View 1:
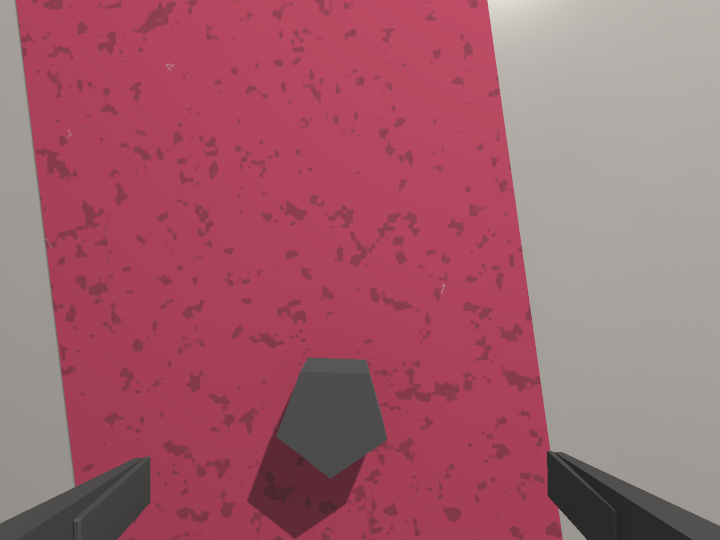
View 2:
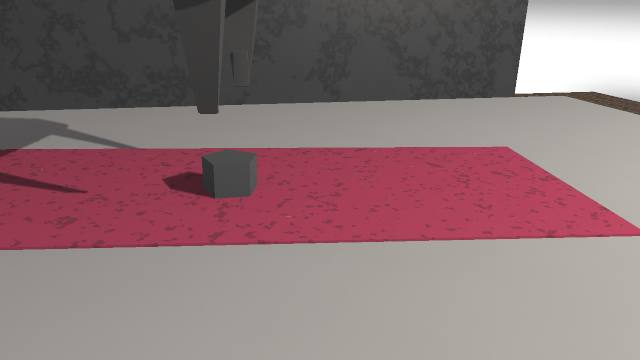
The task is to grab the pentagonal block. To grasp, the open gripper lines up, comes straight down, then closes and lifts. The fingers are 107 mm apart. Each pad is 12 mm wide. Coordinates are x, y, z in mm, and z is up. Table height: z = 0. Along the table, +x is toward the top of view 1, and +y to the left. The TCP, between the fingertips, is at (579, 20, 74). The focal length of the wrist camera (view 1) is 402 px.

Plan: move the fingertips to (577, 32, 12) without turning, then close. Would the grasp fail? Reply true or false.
false

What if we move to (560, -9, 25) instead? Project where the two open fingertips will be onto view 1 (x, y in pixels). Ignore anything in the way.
(288, 463) and (559, 459)

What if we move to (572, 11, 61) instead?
(204, 480) and (556, 475)
